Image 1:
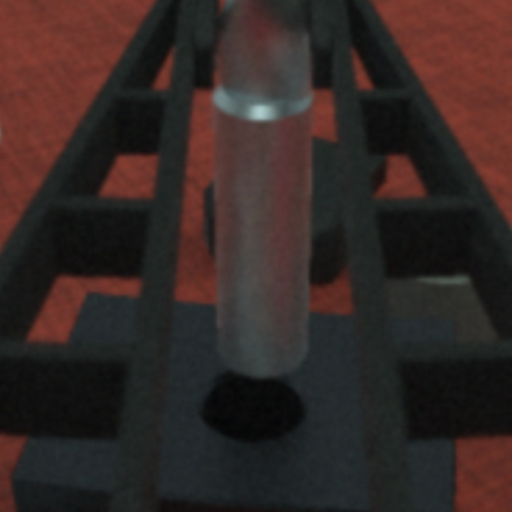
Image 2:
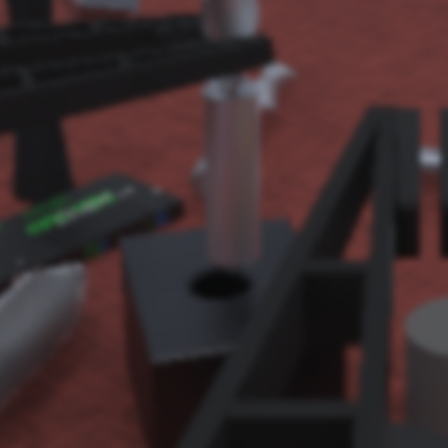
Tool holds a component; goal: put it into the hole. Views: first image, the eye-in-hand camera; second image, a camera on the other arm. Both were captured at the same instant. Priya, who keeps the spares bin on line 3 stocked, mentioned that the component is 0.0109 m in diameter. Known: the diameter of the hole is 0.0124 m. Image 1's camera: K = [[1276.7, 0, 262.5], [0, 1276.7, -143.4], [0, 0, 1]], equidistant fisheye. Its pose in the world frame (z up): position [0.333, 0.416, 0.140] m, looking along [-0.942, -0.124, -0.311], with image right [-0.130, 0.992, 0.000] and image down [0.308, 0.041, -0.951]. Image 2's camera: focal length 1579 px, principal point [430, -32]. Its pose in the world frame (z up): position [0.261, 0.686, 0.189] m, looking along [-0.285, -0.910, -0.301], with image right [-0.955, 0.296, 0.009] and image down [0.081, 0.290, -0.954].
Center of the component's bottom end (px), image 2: [233, 258]
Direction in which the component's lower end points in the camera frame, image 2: [-0.02, 0.95, 0.30]
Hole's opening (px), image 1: [253, 403]
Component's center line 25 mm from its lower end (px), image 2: [231, 144]
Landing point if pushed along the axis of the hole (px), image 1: [262, 389]
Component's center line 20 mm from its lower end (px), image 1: [262, 223]
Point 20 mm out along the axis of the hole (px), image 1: [252, 277]
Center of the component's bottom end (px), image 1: [262, 355]
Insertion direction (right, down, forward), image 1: [0.00, 0.95, 0.31]
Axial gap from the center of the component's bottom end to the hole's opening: 6 mm
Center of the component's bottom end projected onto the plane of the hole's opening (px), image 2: [234, 283]
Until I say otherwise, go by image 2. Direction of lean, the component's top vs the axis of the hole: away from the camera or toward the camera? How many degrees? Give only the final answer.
0°
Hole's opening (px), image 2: [220, 283]
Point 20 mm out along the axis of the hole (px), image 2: [216, 193]
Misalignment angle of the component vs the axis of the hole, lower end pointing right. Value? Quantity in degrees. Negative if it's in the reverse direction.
-1
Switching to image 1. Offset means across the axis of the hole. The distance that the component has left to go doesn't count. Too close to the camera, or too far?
Too far.
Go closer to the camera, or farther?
Closer.
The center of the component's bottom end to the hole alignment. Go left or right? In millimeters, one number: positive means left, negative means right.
1
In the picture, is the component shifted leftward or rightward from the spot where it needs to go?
It's shifted rightward.
